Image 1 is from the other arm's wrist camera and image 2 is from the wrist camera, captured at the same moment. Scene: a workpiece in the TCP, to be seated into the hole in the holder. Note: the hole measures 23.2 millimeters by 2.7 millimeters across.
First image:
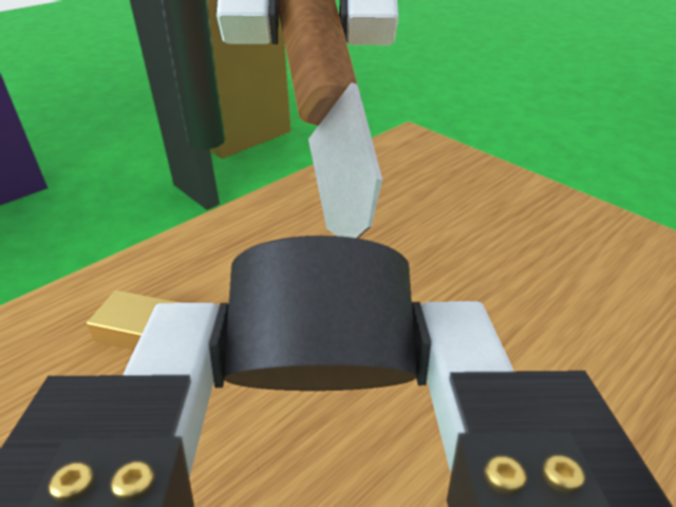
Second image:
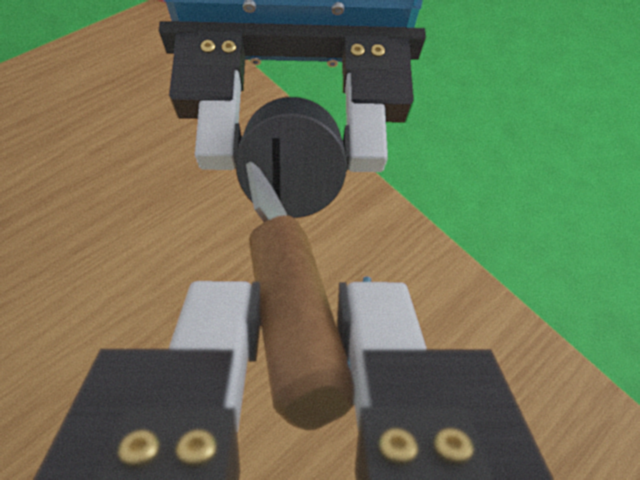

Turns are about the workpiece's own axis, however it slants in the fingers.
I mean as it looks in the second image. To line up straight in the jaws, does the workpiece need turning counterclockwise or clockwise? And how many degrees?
Clockwise, 29°
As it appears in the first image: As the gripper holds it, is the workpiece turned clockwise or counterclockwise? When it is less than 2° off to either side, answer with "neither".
Clockwise
